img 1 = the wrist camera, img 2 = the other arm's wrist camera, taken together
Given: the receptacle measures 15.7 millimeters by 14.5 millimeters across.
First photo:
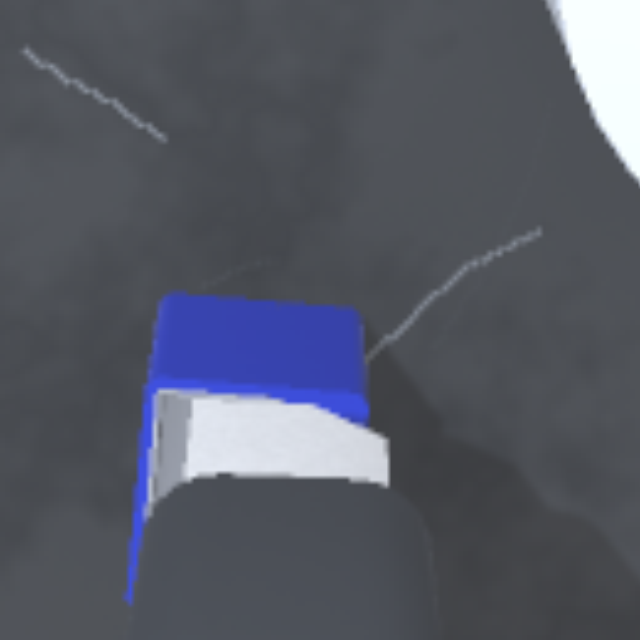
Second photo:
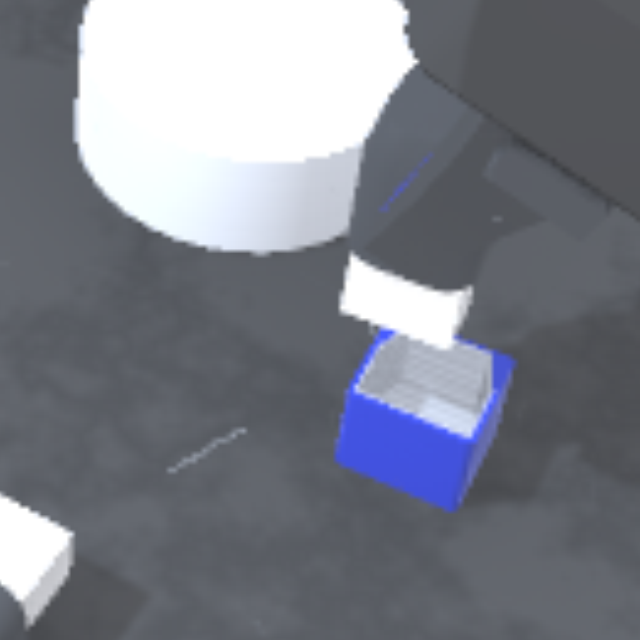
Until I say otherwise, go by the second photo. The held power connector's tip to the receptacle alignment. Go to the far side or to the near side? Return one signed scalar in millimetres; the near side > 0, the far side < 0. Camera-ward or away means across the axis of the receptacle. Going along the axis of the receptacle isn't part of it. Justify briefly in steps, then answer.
The second photo: leading end at (410, 296), receptacle at (432, 375)
The first photo: leading end at (285, 505), receptacle at (247, 503)
Let g be the gap along the axis, d the offset away from the second photo's camera, and s the offset to the right in the second photo
s ≈ -5.0 mm
In the second photo it looks 9.5 mm out along the axis: 0.66 g + 0.75 d + 0.01 s = 9.5
In the first photo it looks 2.7 mm across the axis (right is positive): 0.99 d + 0.17 s = 2.7
Solving: g = 10.4 mm, d = 3.6 mm
Final answer: 3.6
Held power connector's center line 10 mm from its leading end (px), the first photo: (283, 587)
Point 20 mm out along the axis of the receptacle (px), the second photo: (455, 275)
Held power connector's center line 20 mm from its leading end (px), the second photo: (433, 191)
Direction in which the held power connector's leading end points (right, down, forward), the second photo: [-0.02, 0.73, 0.68]
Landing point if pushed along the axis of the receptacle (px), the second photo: (399, 347)
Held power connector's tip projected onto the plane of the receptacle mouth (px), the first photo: (286, 432)
